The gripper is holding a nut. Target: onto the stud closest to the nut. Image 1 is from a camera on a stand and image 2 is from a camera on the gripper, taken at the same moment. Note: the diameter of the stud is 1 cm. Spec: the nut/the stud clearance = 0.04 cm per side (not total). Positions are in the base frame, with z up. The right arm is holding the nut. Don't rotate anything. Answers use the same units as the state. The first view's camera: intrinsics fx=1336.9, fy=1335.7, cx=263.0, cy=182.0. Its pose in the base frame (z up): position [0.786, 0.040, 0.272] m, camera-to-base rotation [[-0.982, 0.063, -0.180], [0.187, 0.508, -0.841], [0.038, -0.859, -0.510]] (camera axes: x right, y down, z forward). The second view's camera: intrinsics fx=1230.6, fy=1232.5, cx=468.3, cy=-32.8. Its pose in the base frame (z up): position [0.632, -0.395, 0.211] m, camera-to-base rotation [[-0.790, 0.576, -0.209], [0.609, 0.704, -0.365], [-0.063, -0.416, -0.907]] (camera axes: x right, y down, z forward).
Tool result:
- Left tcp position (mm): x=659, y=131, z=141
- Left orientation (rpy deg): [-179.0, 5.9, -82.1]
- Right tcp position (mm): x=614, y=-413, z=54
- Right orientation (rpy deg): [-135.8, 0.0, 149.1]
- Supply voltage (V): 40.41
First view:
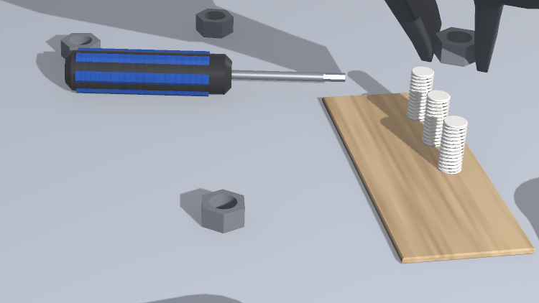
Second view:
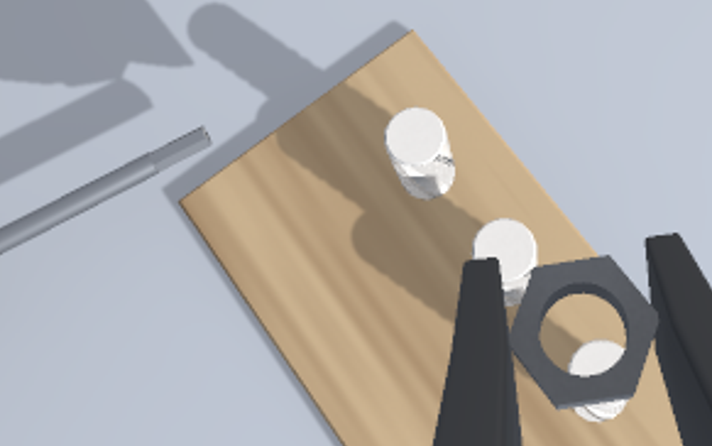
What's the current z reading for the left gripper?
141 mm
